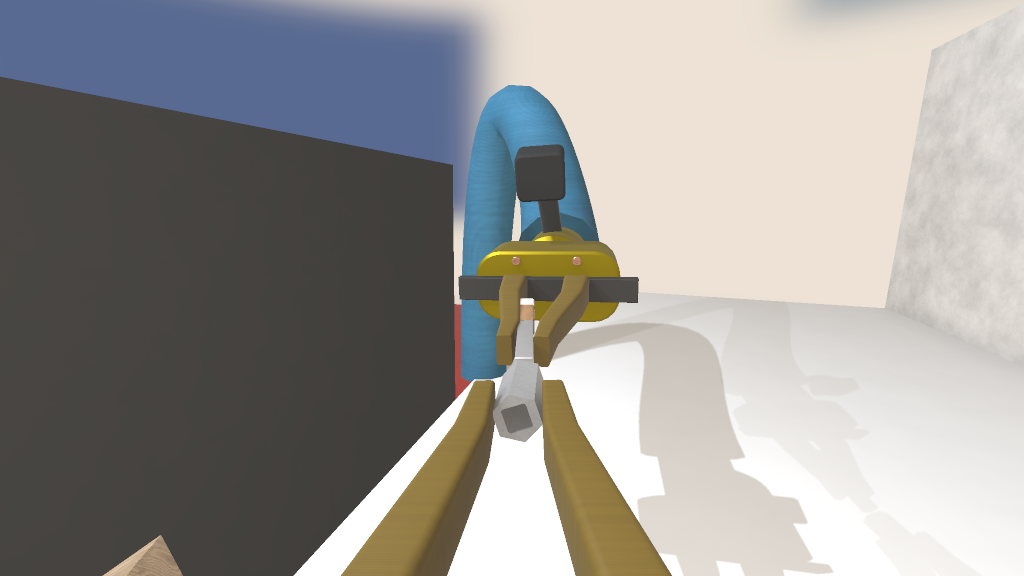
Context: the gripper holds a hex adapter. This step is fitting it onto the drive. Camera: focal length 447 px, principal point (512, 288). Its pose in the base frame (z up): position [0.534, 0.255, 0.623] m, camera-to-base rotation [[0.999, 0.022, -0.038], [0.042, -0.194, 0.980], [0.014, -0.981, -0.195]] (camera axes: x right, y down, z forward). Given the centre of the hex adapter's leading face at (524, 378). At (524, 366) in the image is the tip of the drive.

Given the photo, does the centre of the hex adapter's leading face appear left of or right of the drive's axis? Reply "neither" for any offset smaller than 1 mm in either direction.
neither
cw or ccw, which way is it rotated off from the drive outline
ccw
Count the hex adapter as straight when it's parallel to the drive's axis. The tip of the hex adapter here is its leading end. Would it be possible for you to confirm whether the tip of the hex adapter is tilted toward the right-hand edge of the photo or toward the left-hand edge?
It is tilted toward the right-hand edge.
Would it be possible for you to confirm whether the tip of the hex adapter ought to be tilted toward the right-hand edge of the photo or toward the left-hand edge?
It ought to be tilted toward the left-hand edge.
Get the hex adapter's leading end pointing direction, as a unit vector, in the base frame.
[0.05, 1.00, -0.05]
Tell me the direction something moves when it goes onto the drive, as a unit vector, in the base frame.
[0.00, 1.00, 0.05]
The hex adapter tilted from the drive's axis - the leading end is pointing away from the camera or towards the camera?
away
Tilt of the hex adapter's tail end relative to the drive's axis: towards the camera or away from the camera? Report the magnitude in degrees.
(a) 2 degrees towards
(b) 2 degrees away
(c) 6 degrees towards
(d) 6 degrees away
c
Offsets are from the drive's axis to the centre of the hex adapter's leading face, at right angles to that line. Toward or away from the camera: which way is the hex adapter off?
Away from the camera
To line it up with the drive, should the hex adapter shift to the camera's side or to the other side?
the camera's side
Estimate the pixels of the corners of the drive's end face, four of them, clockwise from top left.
(516, 359), (532, 358), (532, 373), (516, 374)
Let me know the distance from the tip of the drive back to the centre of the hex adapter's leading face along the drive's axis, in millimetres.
5.5
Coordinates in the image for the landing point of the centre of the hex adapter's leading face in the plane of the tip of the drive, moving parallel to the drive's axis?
(524, 371)
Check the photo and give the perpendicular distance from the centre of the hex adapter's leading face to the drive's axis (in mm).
1.6
